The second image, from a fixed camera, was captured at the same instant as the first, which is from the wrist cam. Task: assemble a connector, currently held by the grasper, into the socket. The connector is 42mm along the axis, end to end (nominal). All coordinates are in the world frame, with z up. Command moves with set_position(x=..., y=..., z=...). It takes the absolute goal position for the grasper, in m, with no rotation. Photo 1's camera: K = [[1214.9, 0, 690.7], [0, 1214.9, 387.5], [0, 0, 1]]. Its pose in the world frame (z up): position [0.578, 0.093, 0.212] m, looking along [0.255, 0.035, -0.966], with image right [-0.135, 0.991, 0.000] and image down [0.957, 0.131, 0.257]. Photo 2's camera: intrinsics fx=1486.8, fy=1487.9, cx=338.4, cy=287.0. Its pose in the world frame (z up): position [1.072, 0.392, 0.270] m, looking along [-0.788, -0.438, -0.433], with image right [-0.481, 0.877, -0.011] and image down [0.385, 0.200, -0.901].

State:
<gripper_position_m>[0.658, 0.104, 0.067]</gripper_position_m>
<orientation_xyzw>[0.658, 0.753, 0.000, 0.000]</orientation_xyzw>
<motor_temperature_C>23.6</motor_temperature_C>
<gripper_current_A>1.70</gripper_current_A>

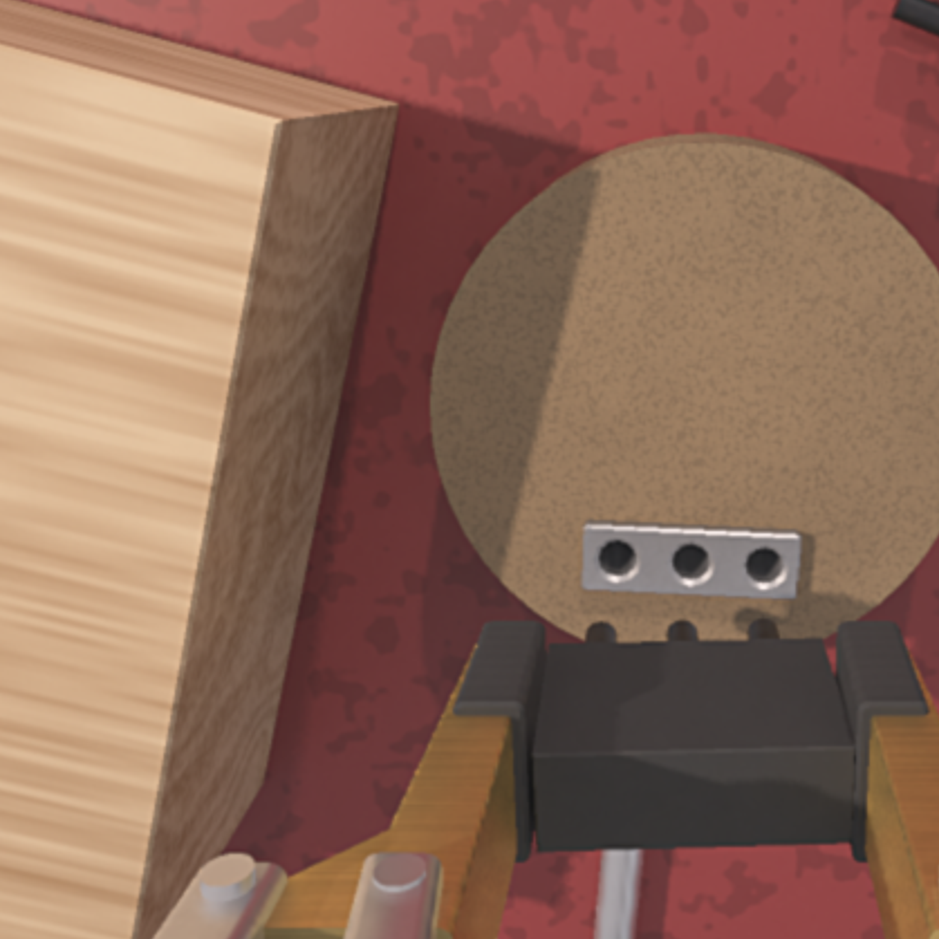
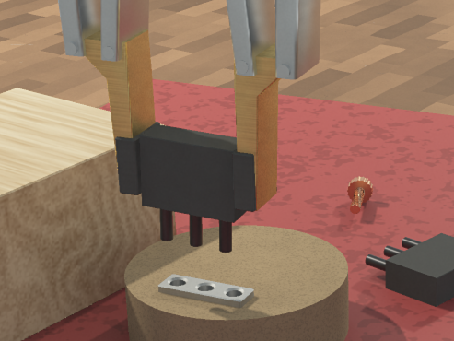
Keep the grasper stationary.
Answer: set_position(x=0.658, y=0.104, z=0.067)
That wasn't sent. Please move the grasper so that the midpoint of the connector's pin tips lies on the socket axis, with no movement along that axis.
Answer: set_position(x=0.655, y=0.105, z=0.067)
